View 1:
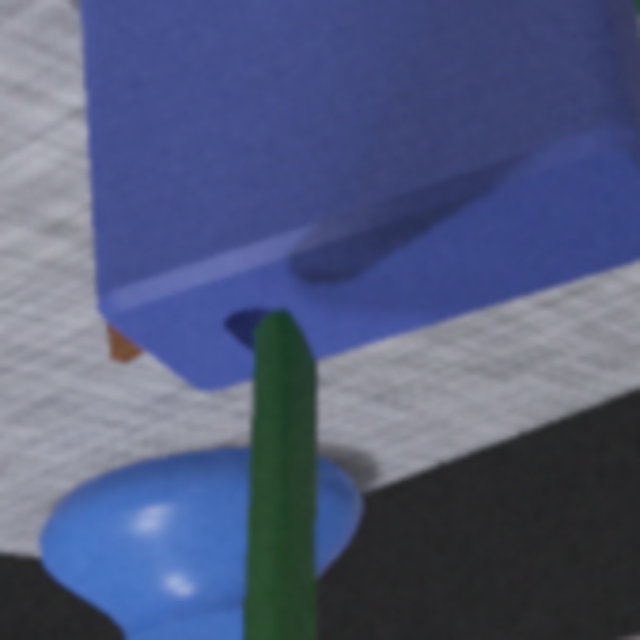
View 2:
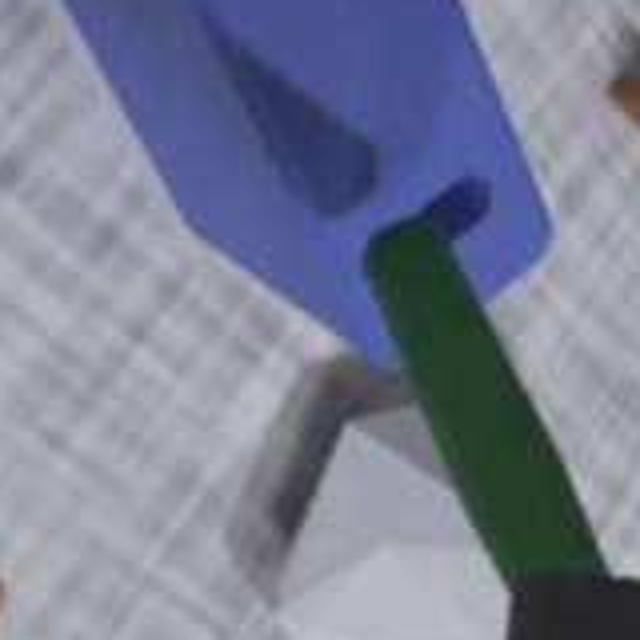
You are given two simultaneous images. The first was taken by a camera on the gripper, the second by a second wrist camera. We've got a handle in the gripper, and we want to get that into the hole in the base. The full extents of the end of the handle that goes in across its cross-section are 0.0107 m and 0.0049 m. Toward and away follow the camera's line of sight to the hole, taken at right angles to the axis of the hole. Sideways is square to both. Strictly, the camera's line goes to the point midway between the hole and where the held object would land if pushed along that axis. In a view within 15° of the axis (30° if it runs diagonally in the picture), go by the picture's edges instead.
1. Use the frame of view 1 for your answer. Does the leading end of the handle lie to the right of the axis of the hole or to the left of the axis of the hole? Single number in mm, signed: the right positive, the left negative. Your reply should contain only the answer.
3.2
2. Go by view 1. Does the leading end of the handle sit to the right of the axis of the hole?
yes
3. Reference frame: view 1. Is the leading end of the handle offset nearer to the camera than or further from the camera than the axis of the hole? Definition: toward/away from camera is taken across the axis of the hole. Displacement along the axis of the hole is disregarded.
nearer
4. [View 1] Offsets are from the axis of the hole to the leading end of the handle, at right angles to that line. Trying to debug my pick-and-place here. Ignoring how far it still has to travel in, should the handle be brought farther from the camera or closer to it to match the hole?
Farther
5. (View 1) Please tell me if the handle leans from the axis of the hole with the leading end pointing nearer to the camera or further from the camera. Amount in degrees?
19° further
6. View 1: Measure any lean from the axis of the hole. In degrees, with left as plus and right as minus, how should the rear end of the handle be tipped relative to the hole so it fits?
-5°
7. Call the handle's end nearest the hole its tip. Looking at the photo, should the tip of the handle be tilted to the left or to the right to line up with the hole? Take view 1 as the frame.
To the left.
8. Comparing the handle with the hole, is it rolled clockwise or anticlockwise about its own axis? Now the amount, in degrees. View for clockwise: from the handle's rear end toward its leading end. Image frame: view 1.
1° anticlockwise
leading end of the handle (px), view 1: x=286, y=326
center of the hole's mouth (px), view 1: x=262, y=331
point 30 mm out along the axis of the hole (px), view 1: x=284, y=547
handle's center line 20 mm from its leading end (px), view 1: x=284, y=445
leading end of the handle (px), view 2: x=394, y=233
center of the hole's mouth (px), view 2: x=450, y=215
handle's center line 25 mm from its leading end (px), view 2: x=445, y=341
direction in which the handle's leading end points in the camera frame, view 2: [-0.35, -0.40, 0.85]
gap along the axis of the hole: 6.5 mm
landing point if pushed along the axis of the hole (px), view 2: x=365, y=216
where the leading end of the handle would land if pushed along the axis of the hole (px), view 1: x=281, y=280
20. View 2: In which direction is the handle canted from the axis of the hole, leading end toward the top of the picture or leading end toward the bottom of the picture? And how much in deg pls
16° up
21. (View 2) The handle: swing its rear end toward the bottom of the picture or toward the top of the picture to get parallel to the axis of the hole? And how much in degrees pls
16° up
